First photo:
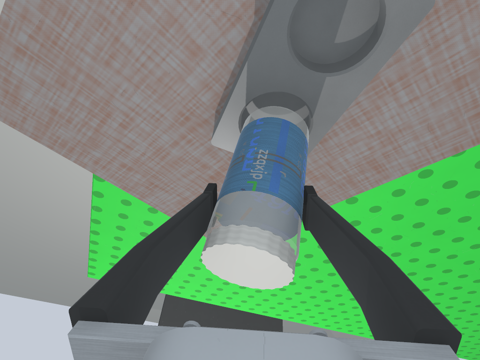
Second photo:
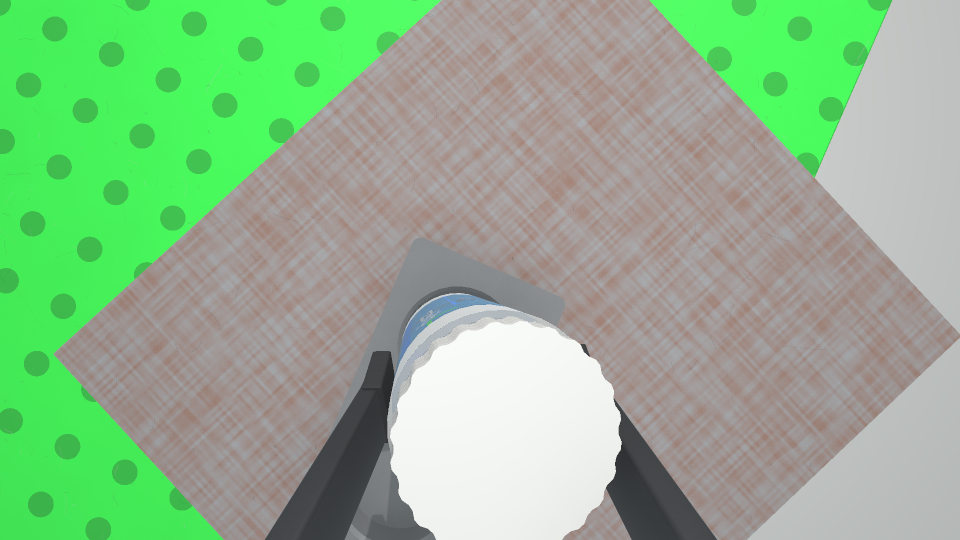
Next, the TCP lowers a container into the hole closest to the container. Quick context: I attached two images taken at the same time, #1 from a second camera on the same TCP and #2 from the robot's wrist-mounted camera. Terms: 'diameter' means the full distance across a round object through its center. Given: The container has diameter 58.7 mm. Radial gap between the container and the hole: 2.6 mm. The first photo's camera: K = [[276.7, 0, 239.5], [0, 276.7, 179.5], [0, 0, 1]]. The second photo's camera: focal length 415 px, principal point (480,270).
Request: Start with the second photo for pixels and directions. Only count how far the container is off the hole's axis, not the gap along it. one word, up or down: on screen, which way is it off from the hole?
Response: up

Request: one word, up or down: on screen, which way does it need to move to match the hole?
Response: down

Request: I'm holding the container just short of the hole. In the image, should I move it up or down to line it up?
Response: down

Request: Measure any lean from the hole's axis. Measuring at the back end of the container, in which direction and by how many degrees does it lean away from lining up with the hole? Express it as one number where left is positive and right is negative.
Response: -8.5°
